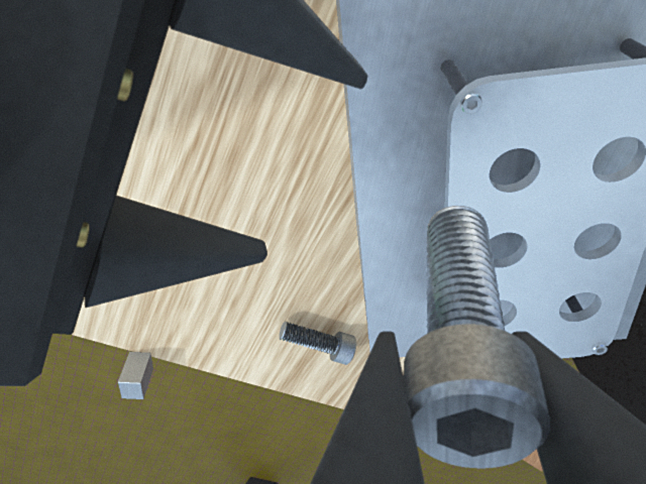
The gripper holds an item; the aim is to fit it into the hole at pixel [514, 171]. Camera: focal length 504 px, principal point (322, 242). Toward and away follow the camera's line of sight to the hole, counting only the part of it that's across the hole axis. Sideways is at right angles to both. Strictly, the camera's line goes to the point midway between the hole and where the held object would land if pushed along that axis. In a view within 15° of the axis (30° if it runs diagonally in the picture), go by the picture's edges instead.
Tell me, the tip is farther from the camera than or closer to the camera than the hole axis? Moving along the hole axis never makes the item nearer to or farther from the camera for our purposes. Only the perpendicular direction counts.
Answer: Closer
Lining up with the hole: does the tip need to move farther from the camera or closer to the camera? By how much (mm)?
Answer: 16.6 mm farther
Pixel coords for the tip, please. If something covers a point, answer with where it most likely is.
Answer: (456, 228)
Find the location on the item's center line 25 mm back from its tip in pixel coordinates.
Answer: (462, 291)
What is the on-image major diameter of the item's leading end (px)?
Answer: 56
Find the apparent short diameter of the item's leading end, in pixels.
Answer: 44
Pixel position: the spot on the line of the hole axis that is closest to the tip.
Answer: (556, 235)
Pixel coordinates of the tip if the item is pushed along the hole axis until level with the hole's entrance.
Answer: (432, 164)
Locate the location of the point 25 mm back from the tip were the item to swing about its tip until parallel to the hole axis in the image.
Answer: (481, 292)
